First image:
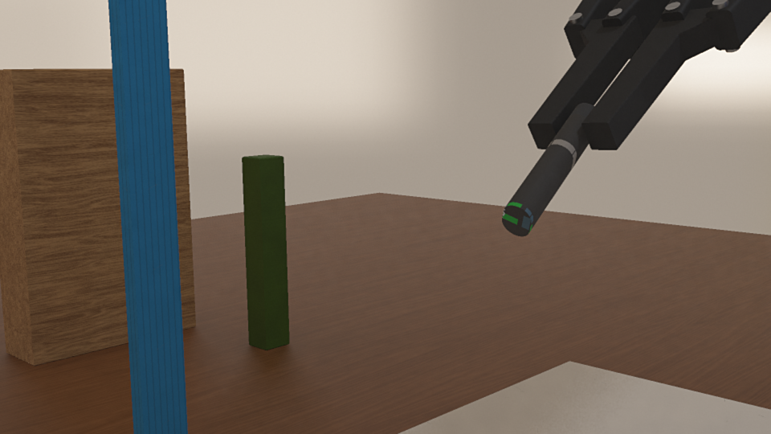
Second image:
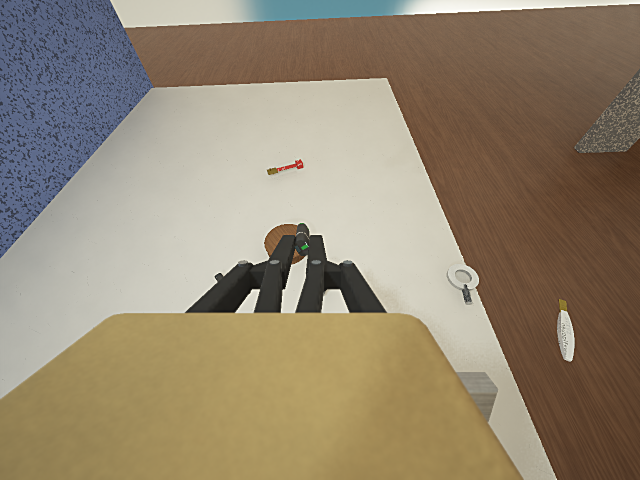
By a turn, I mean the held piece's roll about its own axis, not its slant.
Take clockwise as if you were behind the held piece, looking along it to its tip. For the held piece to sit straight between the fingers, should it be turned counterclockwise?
No

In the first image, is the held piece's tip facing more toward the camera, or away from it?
Toward
